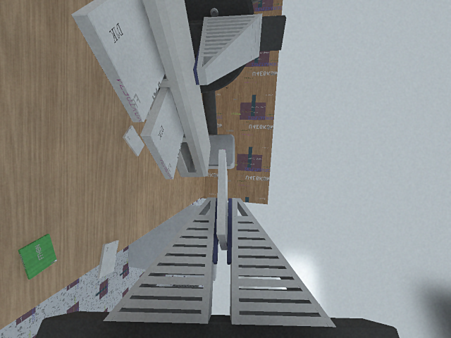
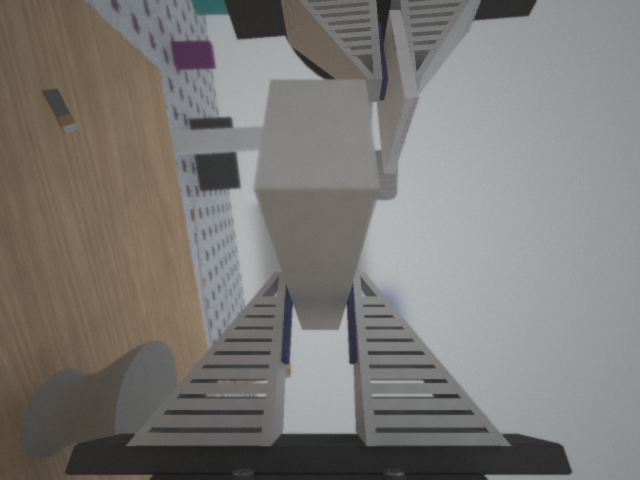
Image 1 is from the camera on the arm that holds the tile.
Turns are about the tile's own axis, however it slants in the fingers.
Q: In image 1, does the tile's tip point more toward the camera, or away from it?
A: away
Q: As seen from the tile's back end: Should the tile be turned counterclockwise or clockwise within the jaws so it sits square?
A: clockwise
